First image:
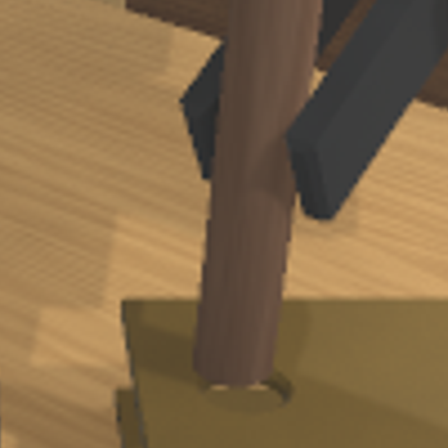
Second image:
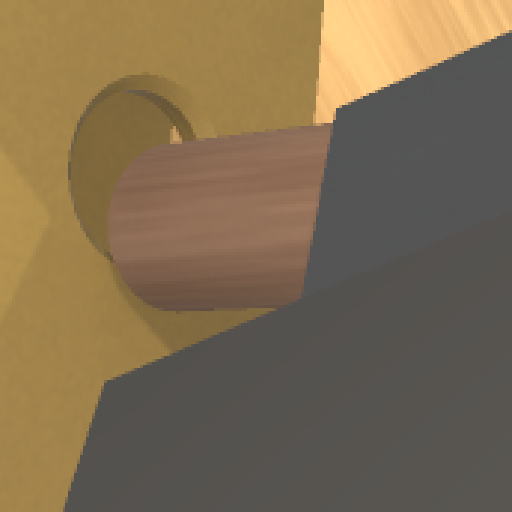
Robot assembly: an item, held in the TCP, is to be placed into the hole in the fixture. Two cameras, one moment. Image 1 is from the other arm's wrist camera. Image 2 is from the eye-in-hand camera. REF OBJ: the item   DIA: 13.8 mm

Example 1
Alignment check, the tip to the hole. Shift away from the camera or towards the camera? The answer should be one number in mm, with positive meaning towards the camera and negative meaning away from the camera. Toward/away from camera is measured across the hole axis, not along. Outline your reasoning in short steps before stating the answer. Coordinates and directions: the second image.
The second image: tip at [175, 227], hole at [149, 174]
The first image: tip at [232, 365], hole at [244, 387]
Let g be the gap along the axis, d the offset away from the second image's camera, and s the offset downward in the second image
s ≈ 4.5 mm
In the second image it looks 1.6 mm out along the axis: 0.65 g + 0.76 d - 0.02 s = 1.6
In the first image it looks 3.5 mm out along the axis: 0.85 g - 0.22 d + 0.49 s = 3.5
Solving: g = 1.7 mm, d = 0.8 mm
Answer: +0.8

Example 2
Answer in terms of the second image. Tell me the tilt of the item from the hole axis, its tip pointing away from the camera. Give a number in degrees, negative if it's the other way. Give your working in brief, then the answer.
If it were straight, the item would be seen about 41° from end-on
It's seen about 41° from end-on
Its back end leans 41 - 41 = 0°
Answer: 0

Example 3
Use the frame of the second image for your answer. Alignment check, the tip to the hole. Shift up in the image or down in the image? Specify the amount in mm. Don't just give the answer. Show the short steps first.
Tip at [175, 227], hole at [149, 174]
Gap along the axis ≈ 1.8 mm
Pushed straight in, it lands at [160, 228]
Its miss has a component of 54.9 px down in the image
Scale that way ≈ 12.22 px/mm
Offset = 54.9 / 12.22 = 4.5 mm
Answer: up, 4.5 mm

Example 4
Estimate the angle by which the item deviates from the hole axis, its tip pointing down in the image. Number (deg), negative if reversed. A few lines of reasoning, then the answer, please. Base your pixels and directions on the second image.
Tip at [175, 227]
10 mm back along its center line: [259, 220]
If it were straight, that would be at [260, 221]
The difference has a component of 1.4 px up in the image
At about 12.8 px/mm, that's 1.4 / 12.8 = 0.1 mm
Its back end leans asin(0.1 / 10) = 1° that way, so its tip points down in the image
Answer: +1
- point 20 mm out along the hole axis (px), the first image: [256, 284]
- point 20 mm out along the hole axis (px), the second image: [325, 157]
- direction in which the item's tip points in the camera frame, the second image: [-0.79, 0.11, 0.61]
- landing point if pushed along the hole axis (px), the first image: [231, 374]
